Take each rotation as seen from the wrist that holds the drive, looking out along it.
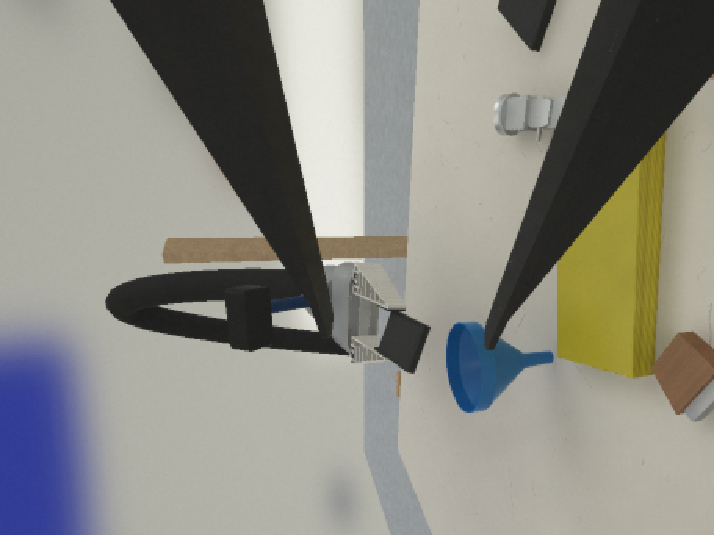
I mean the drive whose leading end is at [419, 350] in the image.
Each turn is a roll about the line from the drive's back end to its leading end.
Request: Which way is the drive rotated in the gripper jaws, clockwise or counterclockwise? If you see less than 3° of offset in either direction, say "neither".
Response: counterclockwise
